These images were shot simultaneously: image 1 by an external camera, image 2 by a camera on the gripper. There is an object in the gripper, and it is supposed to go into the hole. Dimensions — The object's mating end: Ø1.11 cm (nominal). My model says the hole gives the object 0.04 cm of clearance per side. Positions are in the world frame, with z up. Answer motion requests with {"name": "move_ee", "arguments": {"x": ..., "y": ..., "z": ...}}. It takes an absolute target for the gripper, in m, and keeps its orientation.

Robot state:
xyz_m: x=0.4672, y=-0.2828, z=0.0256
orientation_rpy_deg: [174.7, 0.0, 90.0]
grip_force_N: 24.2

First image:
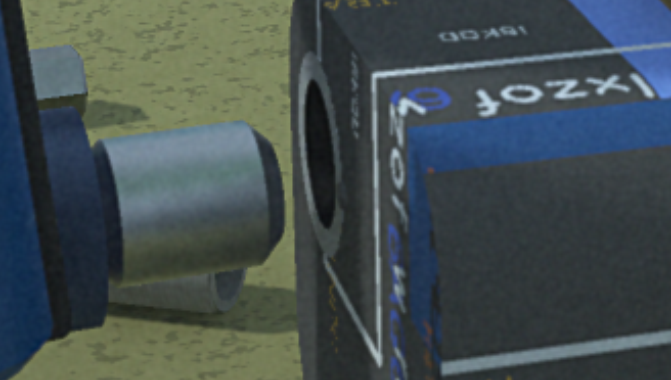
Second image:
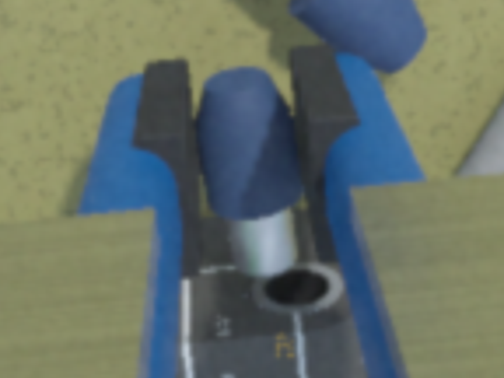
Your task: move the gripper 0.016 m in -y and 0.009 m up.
{"name": "move_ee", "arguments": {"x": 0.4672, "y": -0.2988, "z": 0.0346}}
